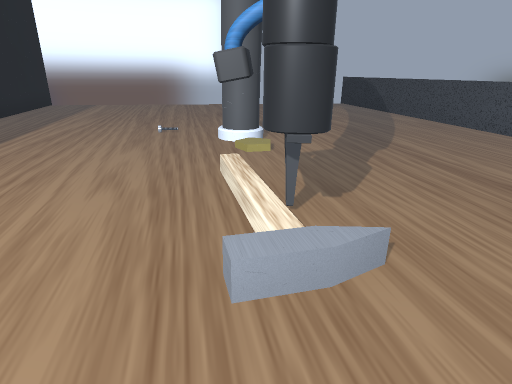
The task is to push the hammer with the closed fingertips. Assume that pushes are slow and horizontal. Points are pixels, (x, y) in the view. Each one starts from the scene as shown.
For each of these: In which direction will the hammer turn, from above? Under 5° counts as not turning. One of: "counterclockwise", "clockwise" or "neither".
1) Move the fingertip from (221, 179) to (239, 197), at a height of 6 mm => neither
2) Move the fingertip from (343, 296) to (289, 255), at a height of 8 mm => neither
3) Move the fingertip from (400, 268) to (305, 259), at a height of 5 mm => counterclockwise
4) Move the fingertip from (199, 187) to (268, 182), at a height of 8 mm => clockwise
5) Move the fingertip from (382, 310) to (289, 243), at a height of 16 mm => neither
